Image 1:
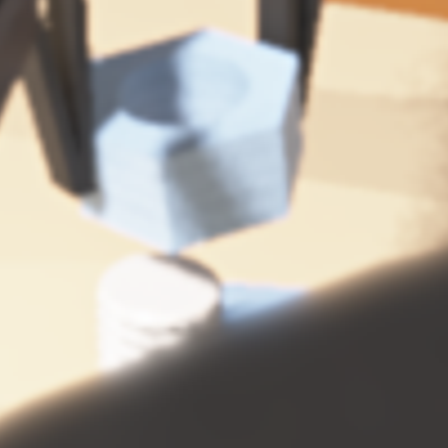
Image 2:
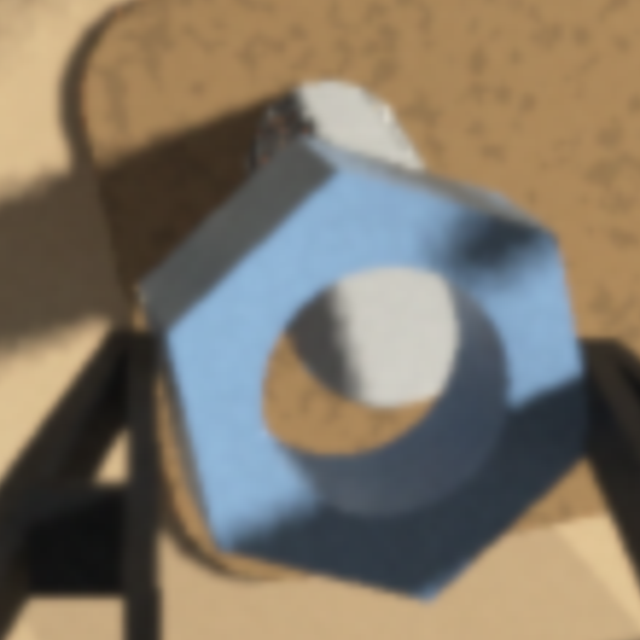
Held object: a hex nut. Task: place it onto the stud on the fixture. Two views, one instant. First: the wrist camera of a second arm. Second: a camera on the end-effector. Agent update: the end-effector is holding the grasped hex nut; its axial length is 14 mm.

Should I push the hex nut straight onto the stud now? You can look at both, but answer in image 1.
Not yet. Tilt the hex nut's tail end 7 degrees right and 5 degrees to the far side, pivoting on its leading end. Move the hex nut 4.3 mm left and 1.7 mm to the near side. Then guide it straight on.
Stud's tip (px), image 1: (161, 283)
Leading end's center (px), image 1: (195, 182)
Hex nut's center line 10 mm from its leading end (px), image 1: (186, 114)
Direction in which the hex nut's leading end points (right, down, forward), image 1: [0.09, 0.84, 0.53]
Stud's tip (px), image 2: (387, 309)
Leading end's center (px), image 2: (341, 340)
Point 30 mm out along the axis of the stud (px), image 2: (431, 422)
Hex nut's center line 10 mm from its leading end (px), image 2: (374, 378)
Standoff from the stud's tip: 13.7 mm
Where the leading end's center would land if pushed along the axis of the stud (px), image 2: (327, 294)
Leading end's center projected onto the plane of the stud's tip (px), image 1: (195, 275)
